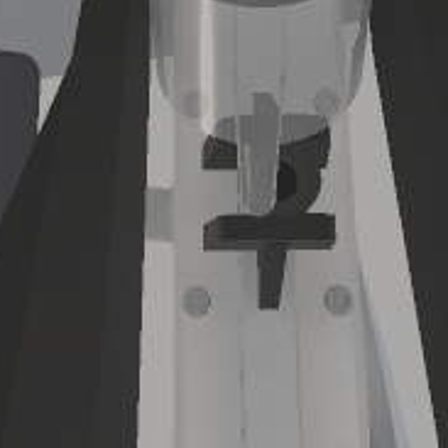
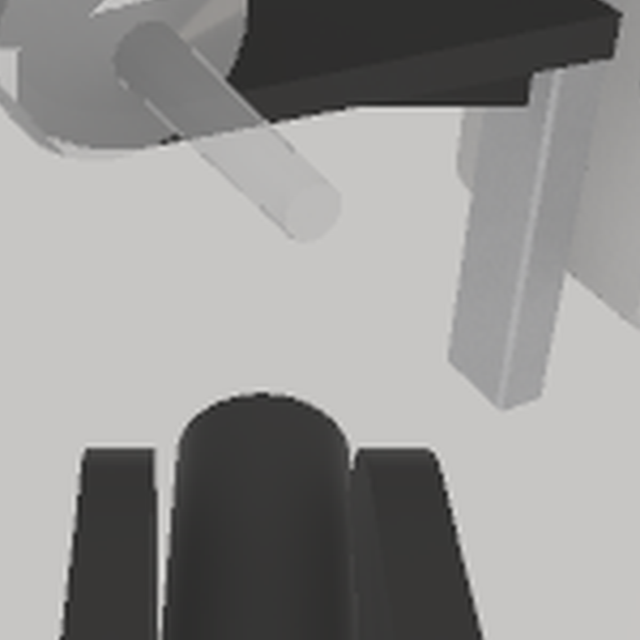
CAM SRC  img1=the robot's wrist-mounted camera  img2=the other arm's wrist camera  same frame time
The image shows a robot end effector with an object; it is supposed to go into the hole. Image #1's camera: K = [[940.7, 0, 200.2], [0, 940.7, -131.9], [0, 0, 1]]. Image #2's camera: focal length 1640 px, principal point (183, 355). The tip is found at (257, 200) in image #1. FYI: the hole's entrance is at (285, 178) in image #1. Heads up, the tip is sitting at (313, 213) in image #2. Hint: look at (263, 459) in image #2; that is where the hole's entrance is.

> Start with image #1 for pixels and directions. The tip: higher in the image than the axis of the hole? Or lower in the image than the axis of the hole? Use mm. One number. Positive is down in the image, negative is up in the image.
2.5

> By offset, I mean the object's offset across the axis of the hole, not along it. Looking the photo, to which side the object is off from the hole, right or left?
Left

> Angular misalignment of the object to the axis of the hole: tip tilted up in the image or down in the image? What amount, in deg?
Down, 31.2°

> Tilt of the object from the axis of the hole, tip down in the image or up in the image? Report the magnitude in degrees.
Down, 31.2°
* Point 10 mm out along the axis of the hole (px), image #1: (290, 176)
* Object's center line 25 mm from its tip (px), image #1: (258, 49)
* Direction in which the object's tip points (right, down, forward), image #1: [0.03, 0.77, 0.64]
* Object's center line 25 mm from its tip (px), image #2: (119, 29)
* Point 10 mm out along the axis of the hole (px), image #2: (266, 338)
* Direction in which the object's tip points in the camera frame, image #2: [0.47, 0.56, -0.69]
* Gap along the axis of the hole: 16.4 mm
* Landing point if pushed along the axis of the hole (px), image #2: (315, 400)
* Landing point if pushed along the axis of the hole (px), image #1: (253, 199)
